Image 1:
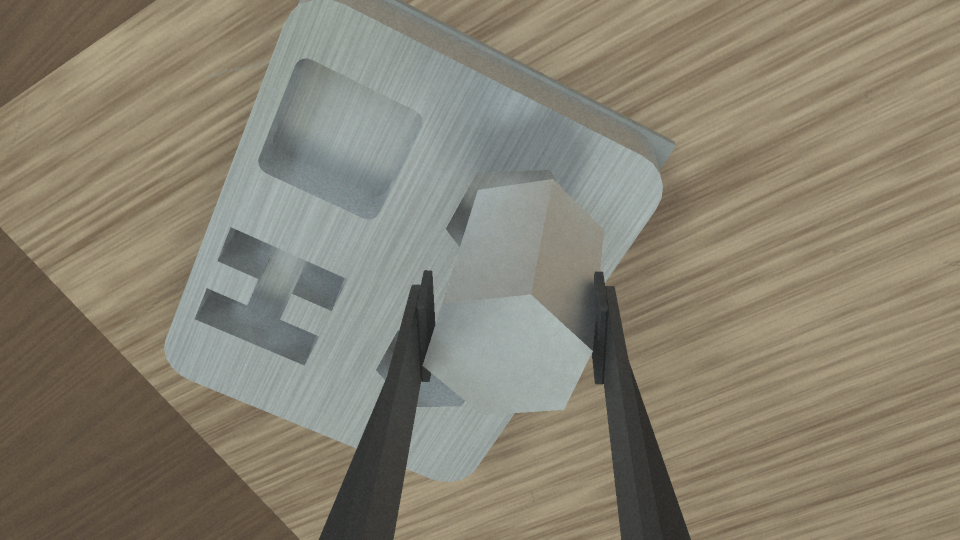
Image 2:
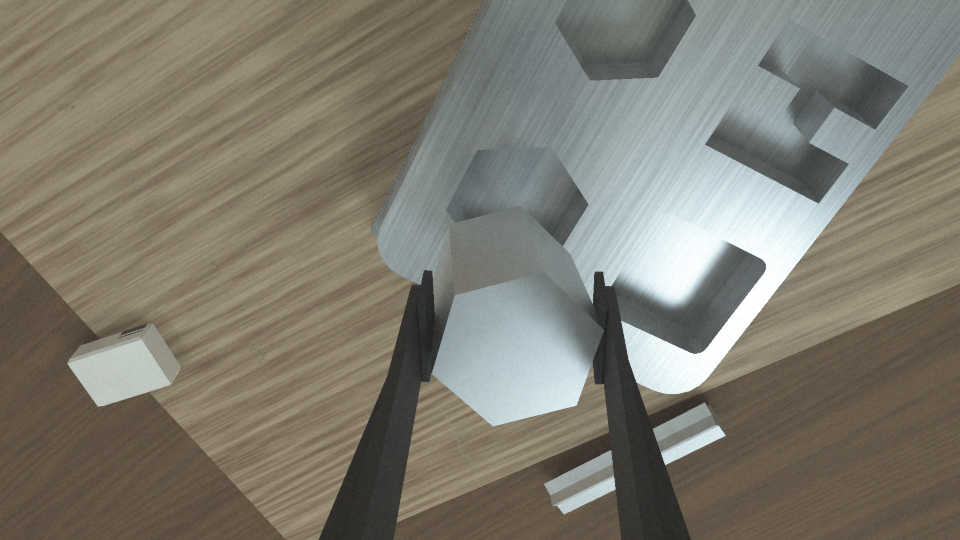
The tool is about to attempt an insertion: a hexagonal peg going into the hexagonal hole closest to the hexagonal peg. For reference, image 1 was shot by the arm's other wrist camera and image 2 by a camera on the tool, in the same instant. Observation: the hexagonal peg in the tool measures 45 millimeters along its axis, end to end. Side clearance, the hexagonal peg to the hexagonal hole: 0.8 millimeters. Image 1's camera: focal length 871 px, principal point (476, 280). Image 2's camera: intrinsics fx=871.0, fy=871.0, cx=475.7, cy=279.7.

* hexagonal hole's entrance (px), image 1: (515, 227)
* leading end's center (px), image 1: (530, 239)
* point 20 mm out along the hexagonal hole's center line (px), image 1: (513, 262)
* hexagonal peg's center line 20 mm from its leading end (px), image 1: (520, 287)
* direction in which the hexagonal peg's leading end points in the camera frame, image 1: [0.17, -0.61, 0.78]
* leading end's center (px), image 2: (500, 272)
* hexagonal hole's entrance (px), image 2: (516, 207)
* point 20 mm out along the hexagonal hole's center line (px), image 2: (516, 238)
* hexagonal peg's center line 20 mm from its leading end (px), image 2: (506, 304)
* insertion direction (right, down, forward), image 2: [0.04, -0.48, 0.88]
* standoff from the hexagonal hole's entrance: 23 mm
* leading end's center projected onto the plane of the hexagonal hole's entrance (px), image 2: (501, 235)
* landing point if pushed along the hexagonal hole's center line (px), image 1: (531, 199)

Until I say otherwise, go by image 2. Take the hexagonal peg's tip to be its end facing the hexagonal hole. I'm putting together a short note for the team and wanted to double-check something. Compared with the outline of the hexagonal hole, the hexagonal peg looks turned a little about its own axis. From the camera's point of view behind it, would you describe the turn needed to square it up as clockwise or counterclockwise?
Clockwise

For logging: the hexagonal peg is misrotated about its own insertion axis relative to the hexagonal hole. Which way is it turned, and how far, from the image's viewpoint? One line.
counterclockwise 10.9 degrees

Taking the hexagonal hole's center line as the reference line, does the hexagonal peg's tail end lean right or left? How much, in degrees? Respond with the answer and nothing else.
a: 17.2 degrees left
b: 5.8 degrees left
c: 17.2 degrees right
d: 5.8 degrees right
d

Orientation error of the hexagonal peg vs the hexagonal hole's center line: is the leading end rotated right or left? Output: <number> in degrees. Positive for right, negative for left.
-5.8

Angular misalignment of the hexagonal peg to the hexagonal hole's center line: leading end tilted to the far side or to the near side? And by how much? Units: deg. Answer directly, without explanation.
6.3 degrees to the far side

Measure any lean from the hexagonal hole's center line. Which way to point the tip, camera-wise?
Toward the camera.

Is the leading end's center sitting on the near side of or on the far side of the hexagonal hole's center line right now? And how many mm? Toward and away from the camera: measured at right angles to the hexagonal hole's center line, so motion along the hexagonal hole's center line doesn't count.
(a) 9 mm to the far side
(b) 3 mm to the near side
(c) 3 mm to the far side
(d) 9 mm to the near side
a
